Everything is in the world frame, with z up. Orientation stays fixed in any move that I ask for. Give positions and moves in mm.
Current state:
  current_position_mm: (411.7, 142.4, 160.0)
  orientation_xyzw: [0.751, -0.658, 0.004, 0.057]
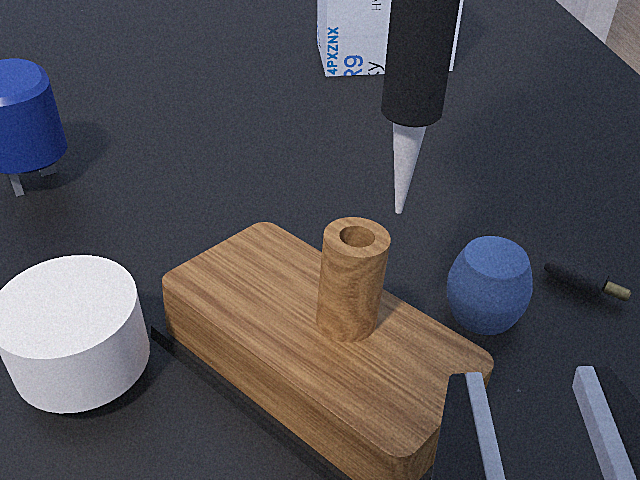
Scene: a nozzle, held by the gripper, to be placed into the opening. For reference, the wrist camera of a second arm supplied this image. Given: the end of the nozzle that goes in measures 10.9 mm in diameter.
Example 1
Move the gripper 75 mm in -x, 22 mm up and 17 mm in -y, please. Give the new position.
(336.7, 125.4, 182.0)
